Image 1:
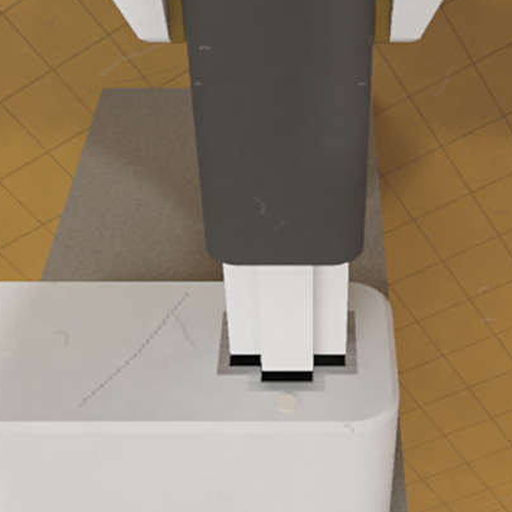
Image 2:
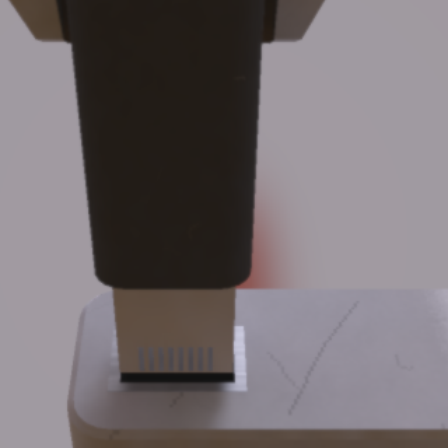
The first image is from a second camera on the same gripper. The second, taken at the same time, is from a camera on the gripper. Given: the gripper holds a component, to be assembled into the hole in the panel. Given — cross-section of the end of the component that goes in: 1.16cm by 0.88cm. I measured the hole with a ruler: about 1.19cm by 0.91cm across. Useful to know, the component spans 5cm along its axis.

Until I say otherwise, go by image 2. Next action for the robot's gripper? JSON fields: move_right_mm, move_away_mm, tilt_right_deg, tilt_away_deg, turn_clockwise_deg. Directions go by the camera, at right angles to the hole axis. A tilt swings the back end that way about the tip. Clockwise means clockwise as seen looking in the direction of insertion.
{"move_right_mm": 0.1, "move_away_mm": 0.1, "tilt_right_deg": 0, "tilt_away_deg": 0, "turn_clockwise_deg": 0}
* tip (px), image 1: (288, 332)
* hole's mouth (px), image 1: (288, 342)
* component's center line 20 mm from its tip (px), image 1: (285, 175)
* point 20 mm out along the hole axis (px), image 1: (284, 188)
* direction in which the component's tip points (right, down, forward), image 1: [0.00, 0.76, 0.65]
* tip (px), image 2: (177, 350)
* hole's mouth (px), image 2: (178, 358)
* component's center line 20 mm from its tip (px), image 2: (173, 199)
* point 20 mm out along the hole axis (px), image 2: (174, 210)
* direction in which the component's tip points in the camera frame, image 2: [0.00, 0.76, 0.64]
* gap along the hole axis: 1 mm
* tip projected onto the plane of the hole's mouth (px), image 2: (177, 358)
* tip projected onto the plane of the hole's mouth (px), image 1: (288, 341)
